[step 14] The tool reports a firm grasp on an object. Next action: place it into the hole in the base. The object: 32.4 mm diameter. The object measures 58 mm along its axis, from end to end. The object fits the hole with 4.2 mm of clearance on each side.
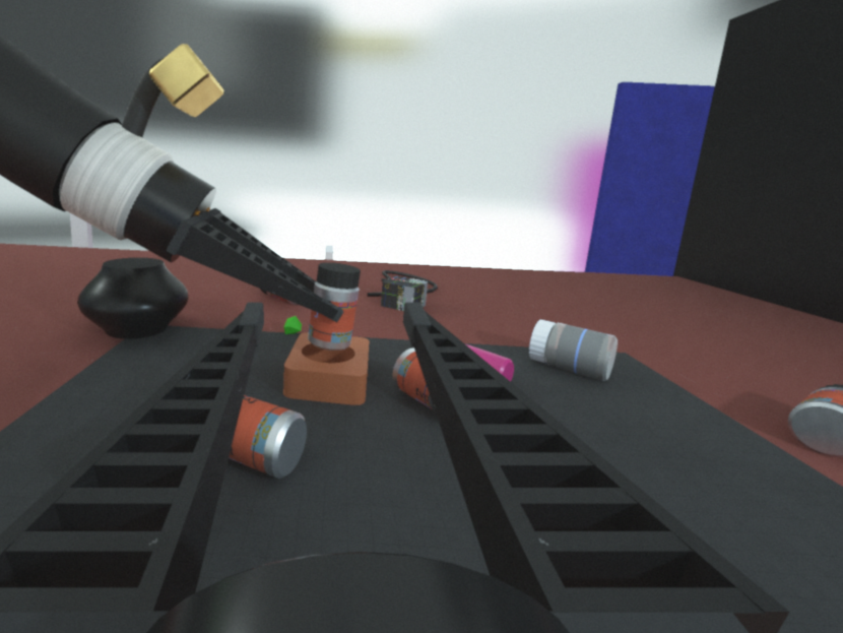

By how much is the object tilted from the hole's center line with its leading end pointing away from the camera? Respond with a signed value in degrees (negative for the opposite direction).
0
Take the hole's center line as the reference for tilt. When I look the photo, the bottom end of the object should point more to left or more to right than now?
right
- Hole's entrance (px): (328, 351)
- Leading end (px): (328, 342)
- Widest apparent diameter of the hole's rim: 54 px
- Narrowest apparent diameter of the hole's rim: 21 px
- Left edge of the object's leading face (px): (310, 340)
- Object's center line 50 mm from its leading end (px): (337, 278)
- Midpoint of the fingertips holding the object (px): (337, 308)
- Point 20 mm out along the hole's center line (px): (329, 326)
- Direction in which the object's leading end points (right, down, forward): [-0.13, 0.97, 0.21]
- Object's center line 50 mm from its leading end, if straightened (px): (332, 278)
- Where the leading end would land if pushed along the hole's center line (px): (328, 352)
